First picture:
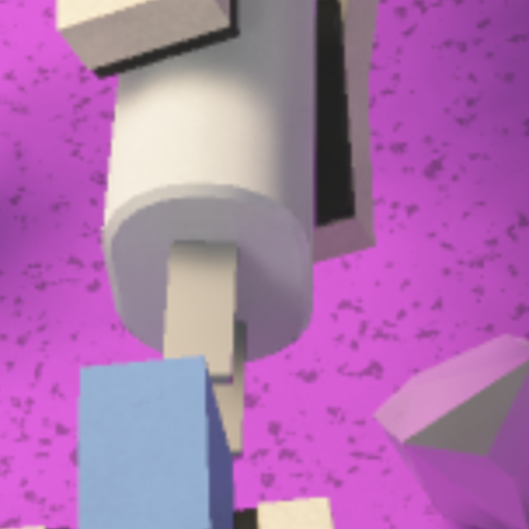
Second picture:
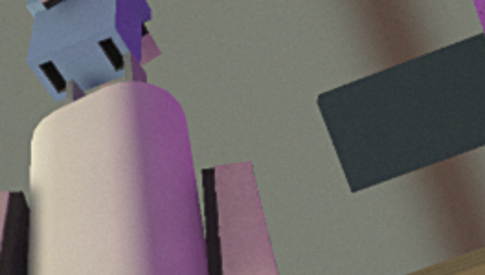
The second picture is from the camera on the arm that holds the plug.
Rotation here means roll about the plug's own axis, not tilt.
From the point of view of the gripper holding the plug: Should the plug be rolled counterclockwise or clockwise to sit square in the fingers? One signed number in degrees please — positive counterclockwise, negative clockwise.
-20.6

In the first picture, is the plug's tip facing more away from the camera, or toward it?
Toward

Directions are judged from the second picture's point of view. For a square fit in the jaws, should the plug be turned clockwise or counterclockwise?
Clockwise
